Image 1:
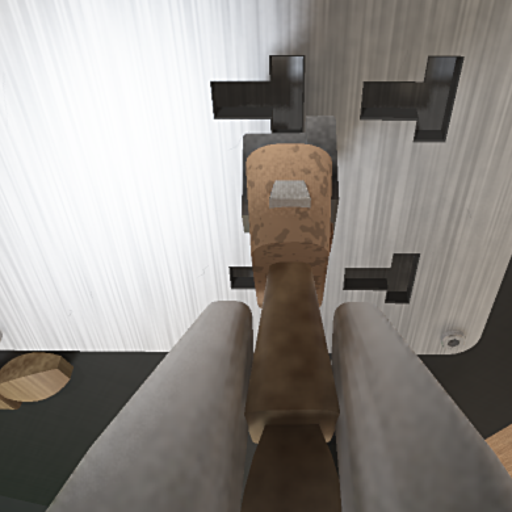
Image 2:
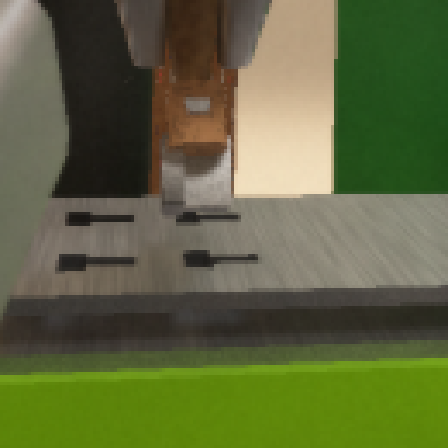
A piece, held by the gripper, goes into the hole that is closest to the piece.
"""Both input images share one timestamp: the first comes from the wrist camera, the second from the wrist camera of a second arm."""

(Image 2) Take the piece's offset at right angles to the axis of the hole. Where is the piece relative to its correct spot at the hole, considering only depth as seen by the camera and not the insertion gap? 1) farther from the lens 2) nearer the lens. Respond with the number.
1
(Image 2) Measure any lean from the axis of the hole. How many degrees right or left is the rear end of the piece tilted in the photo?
3° left.
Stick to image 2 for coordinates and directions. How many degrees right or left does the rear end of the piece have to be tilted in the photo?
3° right.
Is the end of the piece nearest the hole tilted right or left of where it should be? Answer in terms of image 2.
right
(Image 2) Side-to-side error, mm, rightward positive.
-4 mm
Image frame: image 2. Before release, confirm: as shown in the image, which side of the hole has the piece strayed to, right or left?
Left
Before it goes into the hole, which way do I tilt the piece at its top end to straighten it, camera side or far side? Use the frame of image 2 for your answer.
Camera side
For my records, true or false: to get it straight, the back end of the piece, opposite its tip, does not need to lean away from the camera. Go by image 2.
True
